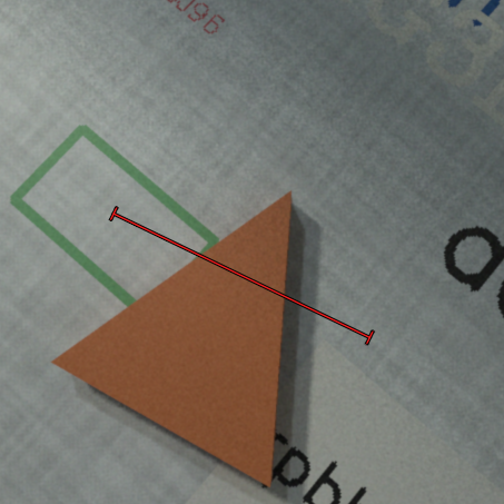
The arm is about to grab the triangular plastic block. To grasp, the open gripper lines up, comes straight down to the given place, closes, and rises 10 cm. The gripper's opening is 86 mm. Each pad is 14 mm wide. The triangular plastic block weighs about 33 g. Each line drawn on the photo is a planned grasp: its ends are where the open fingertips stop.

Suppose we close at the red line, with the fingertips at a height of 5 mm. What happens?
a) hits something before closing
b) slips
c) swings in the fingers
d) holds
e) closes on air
d
